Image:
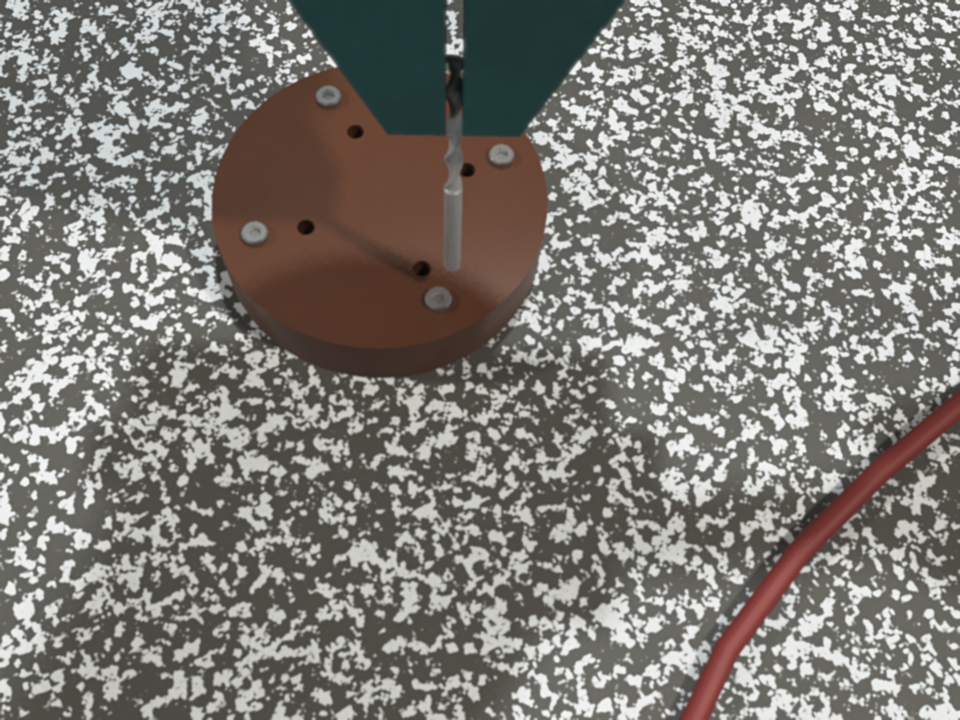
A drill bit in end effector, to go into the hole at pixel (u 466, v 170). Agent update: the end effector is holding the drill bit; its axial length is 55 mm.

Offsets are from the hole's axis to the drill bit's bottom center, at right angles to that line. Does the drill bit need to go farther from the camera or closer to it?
Farther from the camera, by 29 mm.
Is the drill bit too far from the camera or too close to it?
Too close to the camera, by 29 mm.
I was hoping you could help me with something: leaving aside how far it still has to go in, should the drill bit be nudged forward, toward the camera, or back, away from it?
back
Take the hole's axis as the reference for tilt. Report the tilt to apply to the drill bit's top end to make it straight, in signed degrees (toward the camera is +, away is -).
+4°
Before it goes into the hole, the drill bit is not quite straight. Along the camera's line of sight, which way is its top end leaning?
Away from the camera
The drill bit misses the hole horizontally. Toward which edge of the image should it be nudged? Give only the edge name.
right
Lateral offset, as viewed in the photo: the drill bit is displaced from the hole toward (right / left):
Left
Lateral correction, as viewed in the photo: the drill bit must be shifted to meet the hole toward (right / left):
Right
